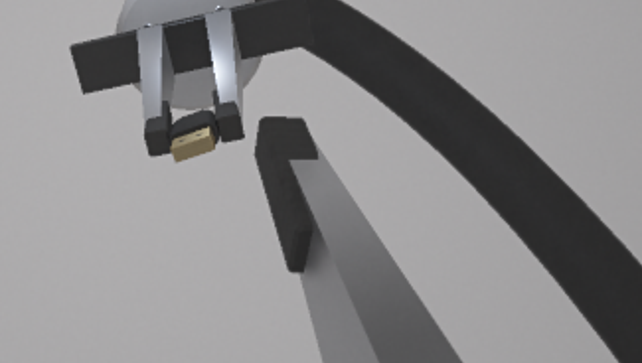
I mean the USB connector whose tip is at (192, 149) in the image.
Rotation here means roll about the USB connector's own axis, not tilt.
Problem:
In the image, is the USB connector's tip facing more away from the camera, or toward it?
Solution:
toward
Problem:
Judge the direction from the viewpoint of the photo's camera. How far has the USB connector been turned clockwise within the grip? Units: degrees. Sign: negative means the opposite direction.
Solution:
-7.8
